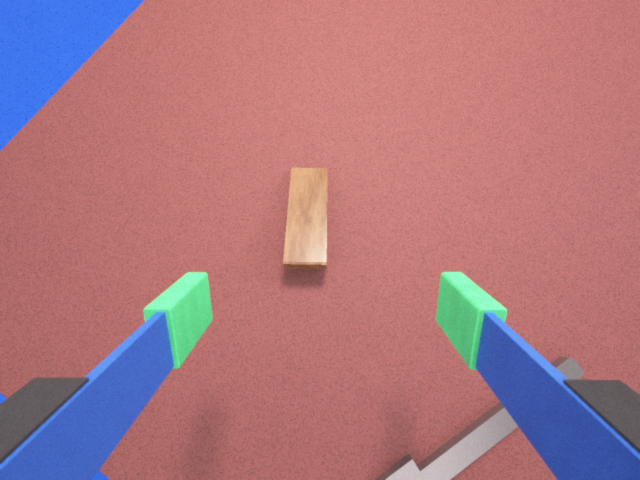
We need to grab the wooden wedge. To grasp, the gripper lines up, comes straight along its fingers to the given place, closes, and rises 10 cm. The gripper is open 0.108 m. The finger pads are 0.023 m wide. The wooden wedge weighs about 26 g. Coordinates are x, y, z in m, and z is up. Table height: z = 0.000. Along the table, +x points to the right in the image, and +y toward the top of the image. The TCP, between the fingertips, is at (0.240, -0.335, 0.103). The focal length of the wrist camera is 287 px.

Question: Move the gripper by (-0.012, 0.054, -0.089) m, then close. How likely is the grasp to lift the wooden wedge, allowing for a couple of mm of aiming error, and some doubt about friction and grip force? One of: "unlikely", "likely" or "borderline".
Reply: likely
